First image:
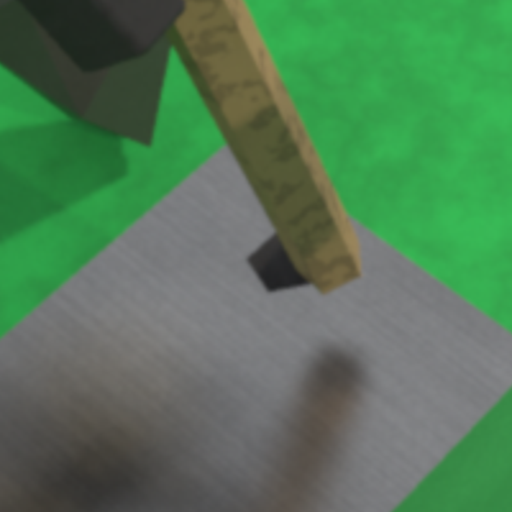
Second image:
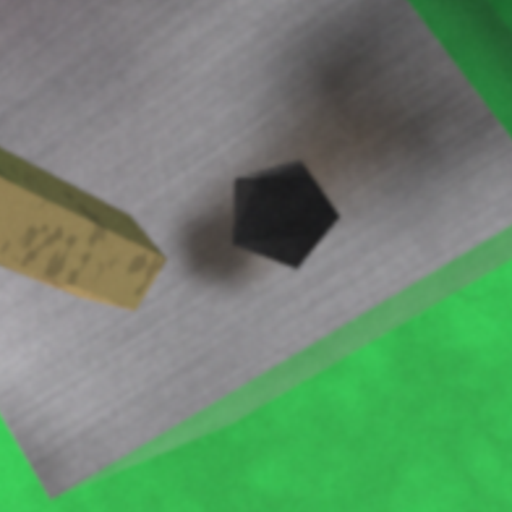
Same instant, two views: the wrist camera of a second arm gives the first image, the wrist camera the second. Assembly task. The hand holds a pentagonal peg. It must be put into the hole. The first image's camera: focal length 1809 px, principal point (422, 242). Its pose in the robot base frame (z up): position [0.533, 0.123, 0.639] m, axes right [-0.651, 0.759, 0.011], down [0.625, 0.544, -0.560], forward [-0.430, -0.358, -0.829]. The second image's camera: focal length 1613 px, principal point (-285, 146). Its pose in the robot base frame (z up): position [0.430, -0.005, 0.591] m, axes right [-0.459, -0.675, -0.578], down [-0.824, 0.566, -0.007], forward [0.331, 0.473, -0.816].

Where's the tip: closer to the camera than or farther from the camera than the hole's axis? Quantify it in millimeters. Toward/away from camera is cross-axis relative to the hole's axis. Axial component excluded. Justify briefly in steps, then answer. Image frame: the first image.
The first image: tip at (331, 263), hole at (285, 262)
The second image: tip at (117, 264), hole at (280, 213)
Let g be the gap along the axis, d the offset away from the first image's camera, and s the offset to the right in the first image
s ≈ 5.6 mm
In the first image it looks -0.6 mm out along the axis: 0.55 g + 0.83 d - 0.02 s = -0.6
In the second image it looks 13.0 mm out along the axis: 0.28 g - 0.92 d + 0.27 s = 13.0
Solving: g = 12.3 mm, d = -8.7 mm
Answer: closer, 8.7 mm
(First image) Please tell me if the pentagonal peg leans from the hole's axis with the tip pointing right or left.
right
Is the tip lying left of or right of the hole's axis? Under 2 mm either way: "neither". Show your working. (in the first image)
Tip at (331, 263), hole at (285, 262)
Gap along the axis ≈ 12.3 mm
Pushed straight in, it lands at (334, 318)
Its miss has a component of 45.4 px right
Scale that way ≈ 8.14 px/mm
Offset = 45.4 / 8.14 = 5.6 mm
Answer: right
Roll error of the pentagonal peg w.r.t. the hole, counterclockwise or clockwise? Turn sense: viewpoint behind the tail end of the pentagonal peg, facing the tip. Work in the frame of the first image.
counterclockwise
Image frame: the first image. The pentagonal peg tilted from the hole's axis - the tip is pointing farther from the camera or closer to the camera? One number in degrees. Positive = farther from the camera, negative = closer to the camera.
3
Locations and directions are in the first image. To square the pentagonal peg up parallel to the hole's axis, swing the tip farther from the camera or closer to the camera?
closer
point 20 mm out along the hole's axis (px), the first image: (276, 166)
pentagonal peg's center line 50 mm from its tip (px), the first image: (199, 8)
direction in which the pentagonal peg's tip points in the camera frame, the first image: [0.20, 0.48, 0.85]
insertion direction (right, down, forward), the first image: [-0.01, 0.56, 0.83]
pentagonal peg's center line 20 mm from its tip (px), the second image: (11, 216)
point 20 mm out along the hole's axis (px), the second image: (202, 220)
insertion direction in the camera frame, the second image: [0.58, 0.01, 0.82]
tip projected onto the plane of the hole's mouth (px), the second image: (169, 257)
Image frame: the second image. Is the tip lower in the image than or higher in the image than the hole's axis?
lower
